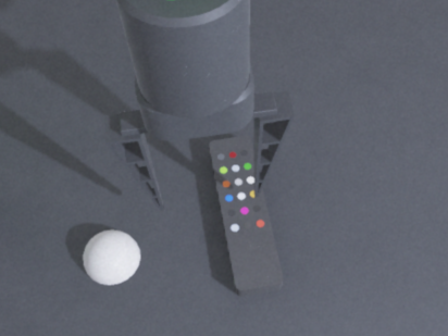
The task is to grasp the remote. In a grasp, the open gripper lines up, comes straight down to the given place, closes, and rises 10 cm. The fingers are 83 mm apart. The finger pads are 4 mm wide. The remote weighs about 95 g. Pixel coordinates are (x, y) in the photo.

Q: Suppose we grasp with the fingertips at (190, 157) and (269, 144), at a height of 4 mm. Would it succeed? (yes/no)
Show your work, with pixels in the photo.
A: Way in: clear.
The fingers overlap it by 13 mm from their tips.
Width at the pads: 42 mm
Once gripped, the pads press on it head-on.
Weight: about 95 g
Center of mass: (243, 211), 75 mm horizontally from the middle of where it's gripped
The pads can hold that.
Answer: yes
